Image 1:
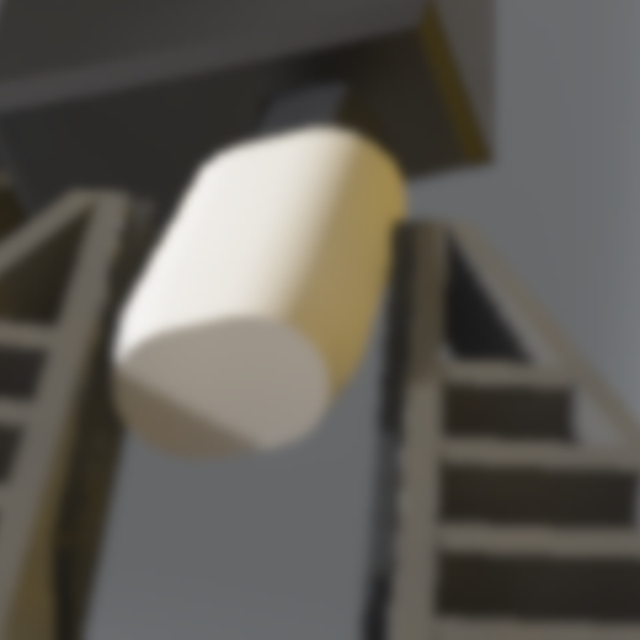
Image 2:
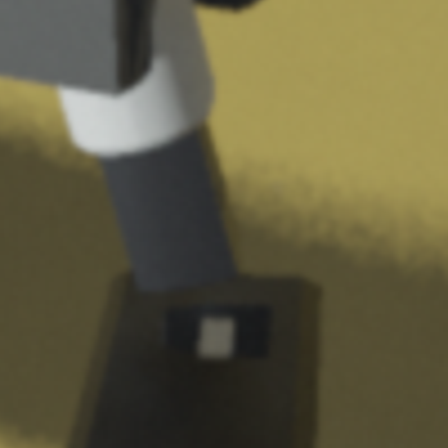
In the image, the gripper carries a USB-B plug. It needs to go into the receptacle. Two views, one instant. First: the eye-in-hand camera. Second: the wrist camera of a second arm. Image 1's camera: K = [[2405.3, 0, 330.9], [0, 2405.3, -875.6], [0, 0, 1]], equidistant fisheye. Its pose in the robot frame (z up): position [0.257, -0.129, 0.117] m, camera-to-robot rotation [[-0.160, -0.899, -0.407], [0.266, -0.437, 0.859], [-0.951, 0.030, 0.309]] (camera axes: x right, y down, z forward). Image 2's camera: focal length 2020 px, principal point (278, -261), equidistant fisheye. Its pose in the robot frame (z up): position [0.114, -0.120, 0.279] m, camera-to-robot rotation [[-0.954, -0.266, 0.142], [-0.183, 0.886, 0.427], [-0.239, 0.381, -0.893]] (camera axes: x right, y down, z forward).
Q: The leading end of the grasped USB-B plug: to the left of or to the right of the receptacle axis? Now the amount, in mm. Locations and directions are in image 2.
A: Left, 1.9 mm
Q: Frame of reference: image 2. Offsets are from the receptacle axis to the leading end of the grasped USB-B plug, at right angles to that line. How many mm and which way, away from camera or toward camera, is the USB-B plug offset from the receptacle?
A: 1.9 mm away from the camera.
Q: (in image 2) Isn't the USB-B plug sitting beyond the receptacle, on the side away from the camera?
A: Yes
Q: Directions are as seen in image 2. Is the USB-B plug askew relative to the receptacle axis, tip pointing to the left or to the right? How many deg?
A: Right, 15 deg
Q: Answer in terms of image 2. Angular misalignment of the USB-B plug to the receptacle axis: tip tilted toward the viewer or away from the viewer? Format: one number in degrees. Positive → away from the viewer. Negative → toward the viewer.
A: -1
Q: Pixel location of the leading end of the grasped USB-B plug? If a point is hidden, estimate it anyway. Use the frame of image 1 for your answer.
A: (327, 138)
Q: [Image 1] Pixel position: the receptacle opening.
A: (315, 132)
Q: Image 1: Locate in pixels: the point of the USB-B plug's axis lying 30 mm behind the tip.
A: (249, 322)
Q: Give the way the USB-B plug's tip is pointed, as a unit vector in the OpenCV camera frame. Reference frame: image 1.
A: [0.15, 0.04, 0.99]
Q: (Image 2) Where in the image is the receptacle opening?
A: (216, 329)
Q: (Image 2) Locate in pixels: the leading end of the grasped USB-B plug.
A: (190, 267)
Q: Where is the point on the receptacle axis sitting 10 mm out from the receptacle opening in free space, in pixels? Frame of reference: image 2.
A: (218, 201)
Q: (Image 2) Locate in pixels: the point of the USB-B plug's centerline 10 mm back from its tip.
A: (154, 141)
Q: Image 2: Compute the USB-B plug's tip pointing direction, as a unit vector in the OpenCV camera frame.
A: [0.24, 0.96, 0.16]
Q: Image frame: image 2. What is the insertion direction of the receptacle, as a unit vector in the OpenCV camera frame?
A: [-0.03, 0.99, 0.17]
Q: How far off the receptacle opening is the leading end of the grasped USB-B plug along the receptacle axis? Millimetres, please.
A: 4.0 mm
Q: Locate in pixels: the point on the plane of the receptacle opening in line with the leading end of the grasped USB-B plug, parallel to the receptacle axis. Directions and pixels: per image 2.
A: (189, 316)
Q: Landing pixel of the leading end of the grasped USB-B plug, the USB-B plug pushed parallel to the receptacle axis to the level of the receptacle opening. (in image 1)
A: (331, 105)
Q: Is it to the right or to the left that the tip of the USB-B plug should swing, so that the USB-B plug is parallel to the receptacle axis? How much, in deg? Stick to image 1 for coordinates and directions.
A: Left, 6 deg
